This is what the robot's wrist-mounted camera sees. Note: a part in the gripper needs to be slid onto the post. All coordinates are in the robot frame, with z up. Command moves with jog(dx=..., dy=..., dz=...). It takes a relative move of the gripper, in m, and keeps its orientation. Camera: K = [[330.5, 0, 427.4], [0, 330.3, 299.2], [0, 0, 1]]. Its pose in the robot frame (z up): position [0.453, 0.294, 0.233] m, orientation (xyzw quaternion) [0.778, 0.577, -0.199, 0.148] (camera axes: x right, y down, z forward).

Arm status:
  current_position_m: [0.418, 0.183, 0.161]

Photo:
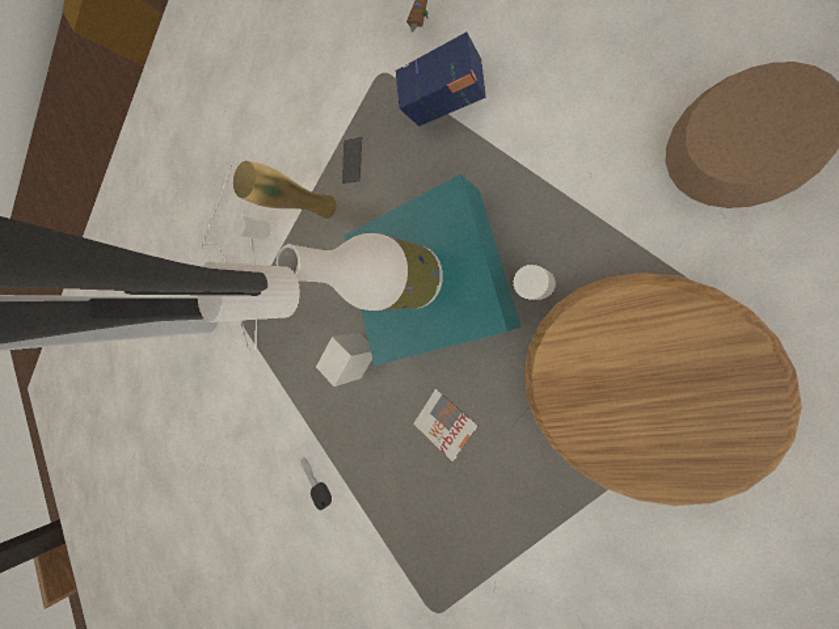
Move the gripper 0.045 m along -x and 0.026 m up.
jog(dx=-0.045, dy=0.000, dz=0.026)
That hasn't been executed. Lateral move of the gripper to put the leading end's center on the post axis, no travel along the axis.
jog(dx=-0.012, dy=0.002, dz=0.000)
